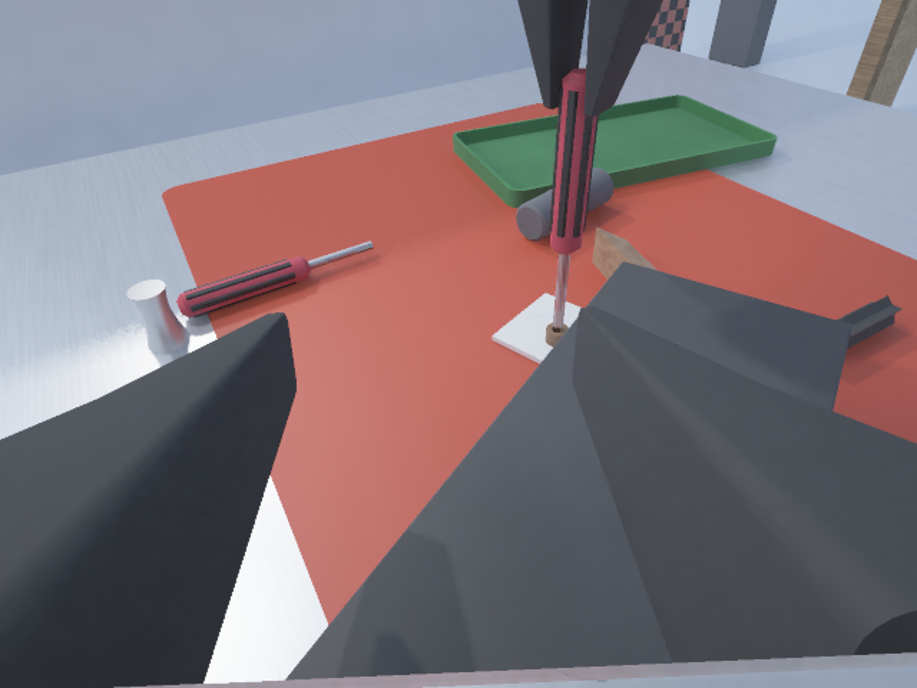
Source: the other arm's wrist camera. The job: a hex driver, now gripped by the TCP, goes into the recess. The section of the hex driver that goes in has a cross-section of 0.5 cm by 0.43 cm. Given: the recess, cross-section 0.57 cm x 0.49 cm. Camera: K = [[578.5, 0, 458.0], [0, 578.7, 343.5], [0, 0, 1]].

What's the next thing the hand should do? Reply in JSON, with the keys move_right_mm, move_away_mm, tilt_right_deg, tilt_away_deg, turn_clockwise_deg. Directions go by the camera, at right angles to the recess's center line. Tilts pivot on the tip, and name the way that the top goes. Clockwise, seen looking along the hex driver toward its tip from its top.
{"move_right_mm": 0.1, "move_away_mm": -0.1, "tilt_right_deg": 0, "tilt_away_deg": 0, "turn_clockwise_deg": 0}
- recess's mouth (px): [557, 329]
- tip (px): [557, 325]
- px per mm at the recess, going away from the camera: 1.3
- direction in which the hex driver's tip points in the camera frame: [0.03, 0.77, 0.64]
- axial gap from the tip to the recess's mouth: 2 mm
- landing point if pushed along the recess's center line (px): [557, 328]
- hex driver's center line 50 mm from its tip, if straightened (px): [566, 231]
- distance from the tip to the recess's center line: 0 mm
